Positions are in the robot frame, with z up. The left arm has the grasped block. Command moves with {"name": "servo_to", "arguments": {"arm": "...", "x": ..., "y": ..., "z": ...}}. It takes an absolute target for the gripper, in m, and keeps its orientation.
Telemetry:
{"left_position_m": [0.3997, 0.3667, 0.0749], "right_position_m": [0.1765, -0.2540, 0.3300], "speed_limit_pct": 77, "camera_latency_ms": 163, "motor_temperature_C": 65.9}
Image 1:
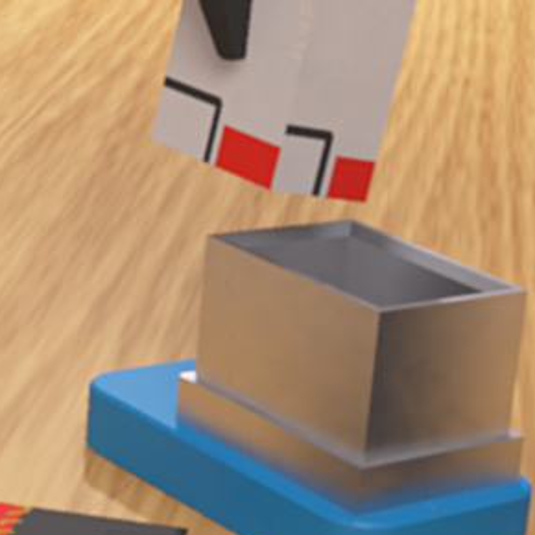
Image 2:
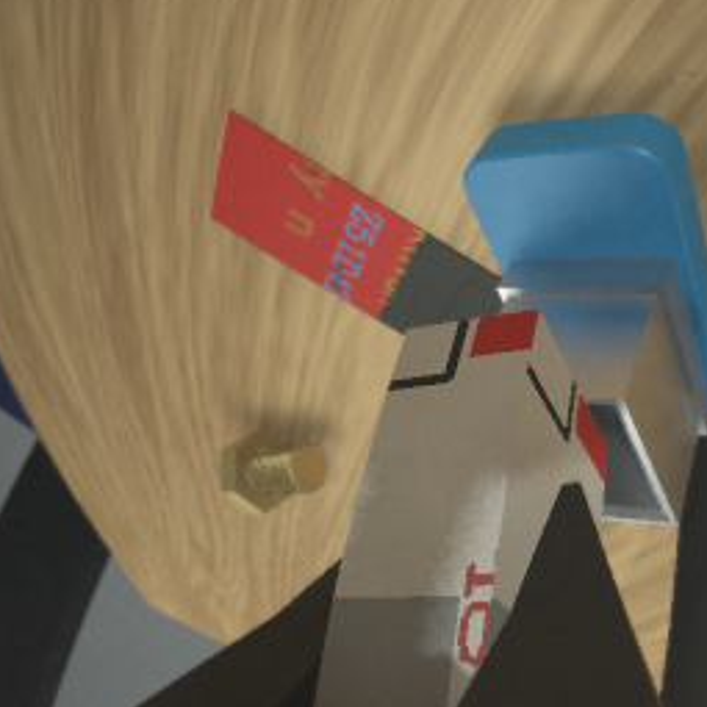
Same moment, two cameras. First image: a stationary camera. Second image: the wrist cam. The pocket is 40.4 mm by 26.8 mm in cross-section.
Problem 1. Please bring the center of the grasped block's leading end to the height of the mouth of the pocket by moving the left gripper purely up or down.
{"name": "servo_to", "arguments": {"arm": "left", "x": 0.3997, "y": 0.3667, "z": 0.0674}}

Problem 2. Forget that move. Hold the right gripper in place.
{"name": "servo_to", "arguments": {"arm": "right", "x": 0.1765, "y": -0.2540, "z": 0.3300}}
